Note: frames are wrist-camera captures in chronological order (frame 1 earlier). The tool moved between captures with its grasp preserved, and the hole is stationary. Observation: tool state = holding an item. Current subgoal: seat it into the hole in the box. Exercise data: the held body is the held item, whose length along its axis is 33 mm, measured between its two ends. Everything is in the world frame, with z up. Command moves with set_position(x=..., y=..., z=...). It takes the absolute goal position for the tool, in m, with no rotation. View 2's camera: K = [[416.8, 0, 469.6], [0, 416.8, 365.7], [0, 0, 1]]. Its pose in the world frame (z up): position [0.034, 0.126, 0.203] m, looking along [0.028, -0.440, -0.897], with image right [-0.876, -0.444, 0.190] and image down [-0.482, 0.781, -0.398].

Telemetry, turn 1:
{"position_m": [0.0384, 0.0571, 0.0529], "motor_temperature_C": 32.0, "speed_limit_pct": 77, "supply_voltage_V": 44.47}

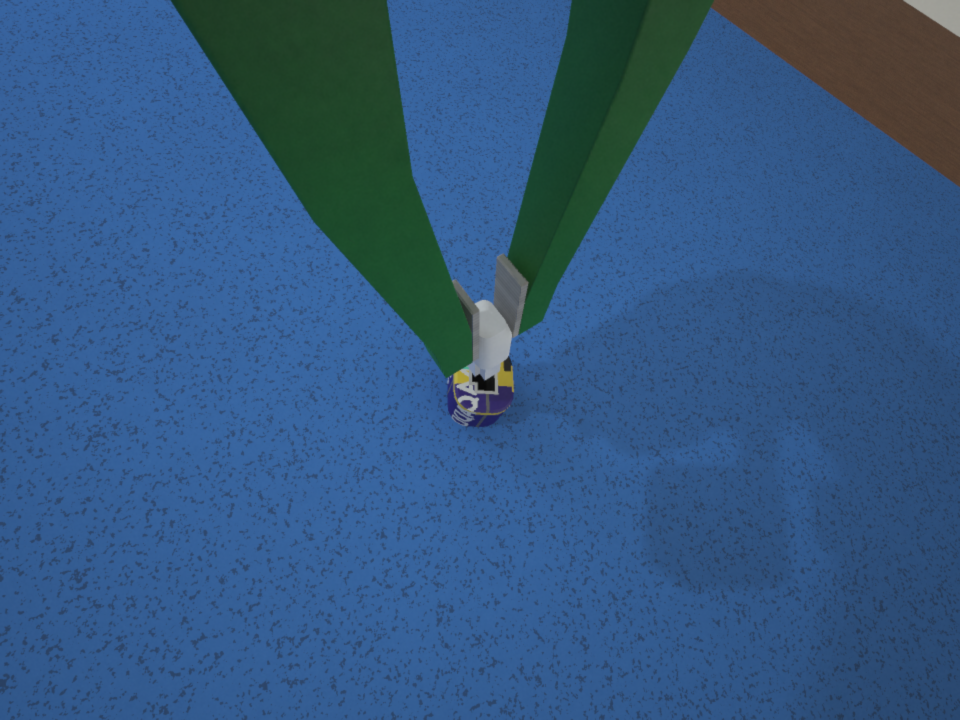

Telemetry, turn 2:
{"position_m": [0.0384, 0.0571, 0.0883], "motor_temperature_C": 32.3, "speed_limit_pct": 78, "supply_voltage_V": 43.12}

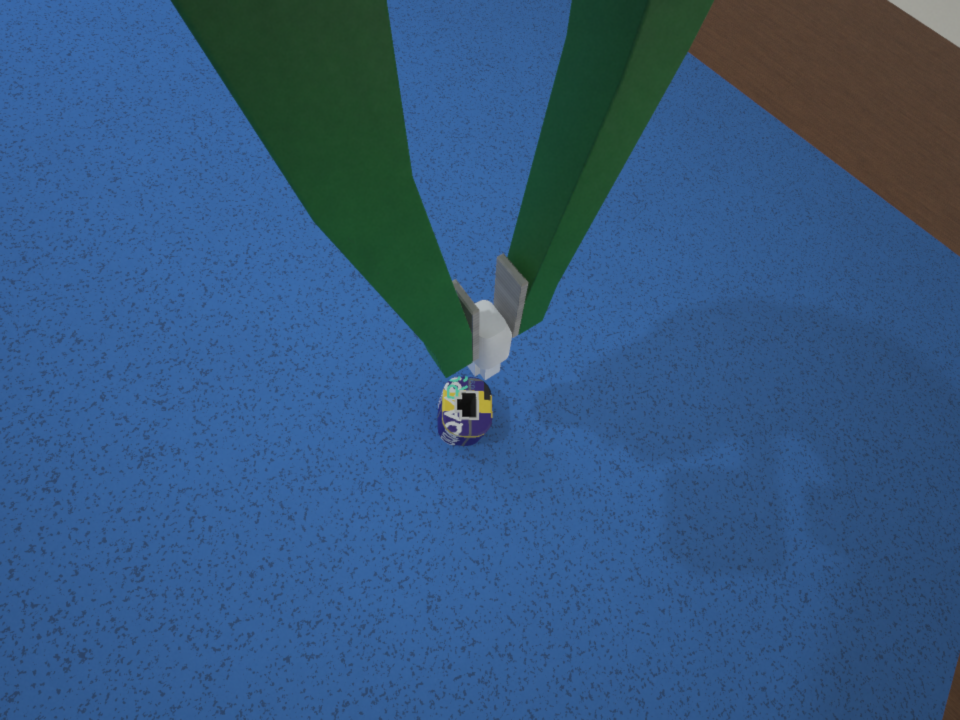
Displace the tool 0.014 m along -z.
set_position(x=0.0384, y=0.0571, z=0.0743)
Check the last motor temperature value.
32.3 C
